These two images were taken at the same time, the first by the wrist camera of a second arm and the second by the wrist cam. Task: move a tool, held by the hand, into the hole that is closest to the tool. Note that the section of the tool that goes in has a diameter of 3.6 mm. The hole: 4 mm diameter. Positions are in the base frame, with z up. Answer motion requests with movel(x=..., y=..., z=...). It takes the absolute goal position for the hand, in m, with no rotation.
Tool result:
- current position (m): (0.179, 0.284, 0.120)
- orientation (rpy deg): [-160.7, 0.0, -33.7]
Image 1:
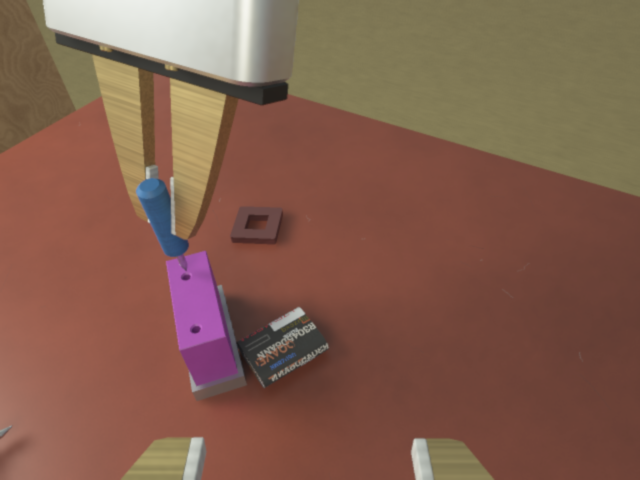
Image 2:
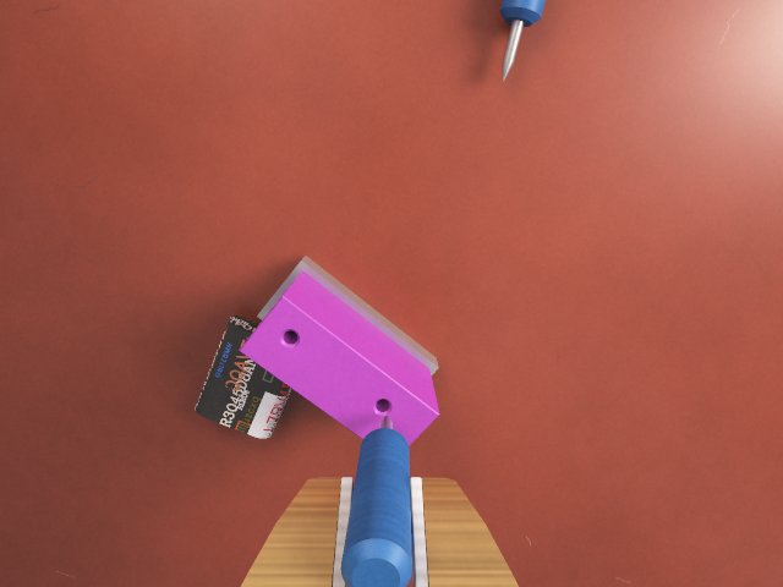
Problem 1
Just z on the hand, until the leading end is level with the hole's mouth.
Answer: movel(x=0.179, y=0.284, z=0.119)
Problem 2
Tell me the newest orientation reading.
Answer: [-160.7, 0.0, -33.7]
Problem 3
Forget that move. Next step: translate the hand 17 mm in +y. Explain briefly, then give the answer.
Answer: Now at (0.179, 0.284, 0.120)
Move by (0.000, 0.017, 0.000)
x: 0.179 + 0.000 = 0.179
y: 0.284 + 0.017 = 0.301
z: 0.120 + 0.000 = 0.120
=> movel(x=0.179, y=0.301, z=0.120)
